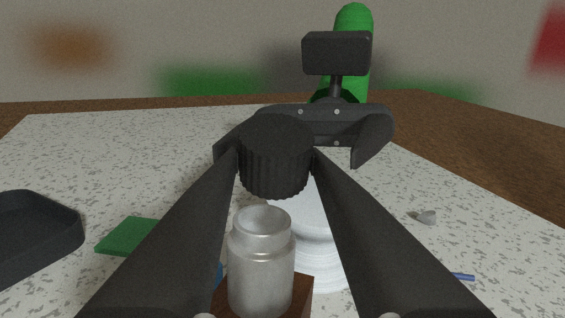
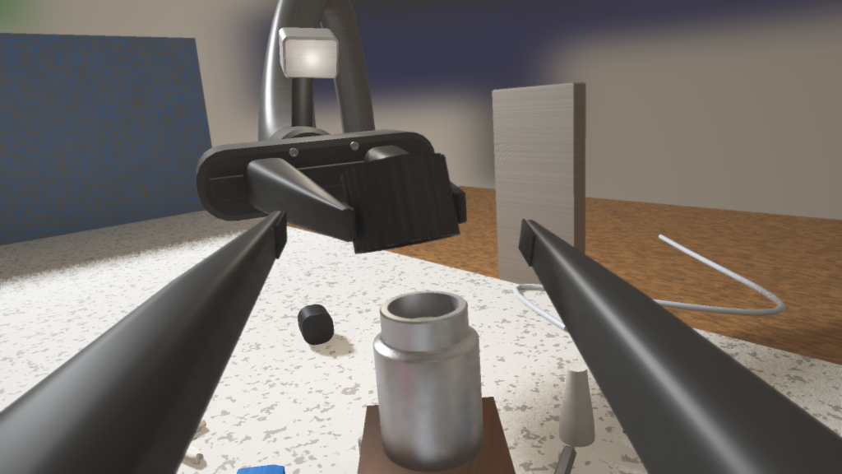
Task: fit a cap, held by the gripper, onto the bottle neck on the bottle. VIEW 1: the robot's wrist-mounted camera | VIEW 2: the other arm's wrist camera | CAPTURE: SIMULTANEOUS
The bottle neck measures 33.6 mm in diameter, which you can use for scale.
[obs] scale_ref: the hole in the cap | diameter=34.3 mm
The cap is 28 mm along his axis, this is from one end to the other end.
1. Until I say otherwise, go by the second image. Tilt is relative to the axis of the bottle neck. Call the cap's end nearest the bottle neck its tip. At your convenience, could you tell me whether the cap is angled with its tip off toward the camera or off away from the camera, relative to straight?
Toward
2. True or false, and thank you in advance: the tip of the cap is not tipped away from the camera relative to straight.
True
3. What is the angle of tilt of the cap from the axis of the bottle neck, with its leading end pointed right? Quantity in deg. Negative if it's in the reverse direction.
+7
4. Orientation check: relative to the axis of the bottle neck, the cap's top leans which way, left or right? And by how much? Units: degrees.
left, 7°
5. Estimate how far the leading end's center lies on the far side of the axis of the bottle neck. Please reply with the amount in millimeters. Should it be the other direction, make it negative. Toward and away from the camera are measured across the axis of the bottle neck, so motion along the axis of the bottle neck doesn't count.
-5.9
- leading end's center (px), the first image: [273, 175]
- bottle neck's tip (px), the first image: [262, 218]
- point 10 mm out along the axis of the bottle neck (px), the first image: [262, 203]
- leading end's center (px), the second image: [407, 244]
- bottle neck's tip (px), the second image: [423, 305]
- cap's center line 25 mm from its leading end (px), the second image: [394, 175]
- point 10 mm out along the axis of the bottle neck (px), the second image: [421, 279]
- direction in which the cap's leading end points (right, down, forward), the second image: [0.19, 0.98, -0.05]
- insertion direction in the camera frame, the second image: [0.07, 0.97, 0.23]
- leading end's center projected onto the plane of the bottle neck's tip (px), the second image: [412, 311]
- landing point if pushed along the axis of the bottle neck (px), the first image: [272, 214]
